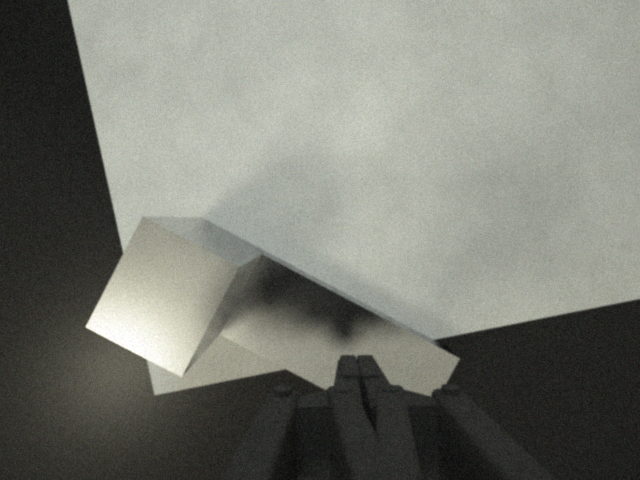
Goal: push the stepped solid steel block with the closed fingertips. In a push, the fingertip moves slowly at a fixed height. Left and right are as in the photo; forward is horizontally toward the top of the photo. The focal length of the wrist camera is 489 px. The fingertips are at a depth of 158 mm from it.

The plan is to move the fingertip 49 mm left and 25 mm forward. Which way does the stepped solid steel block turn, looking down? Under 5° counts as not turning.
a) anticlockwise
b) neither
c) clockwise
b

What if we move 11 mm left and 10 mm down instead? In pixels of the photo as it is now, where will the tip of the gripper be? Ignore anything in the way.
(323, 375)

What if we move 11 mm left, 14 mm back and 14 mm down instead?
(322, 412)

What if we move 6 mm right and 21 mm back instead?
(375, 449)
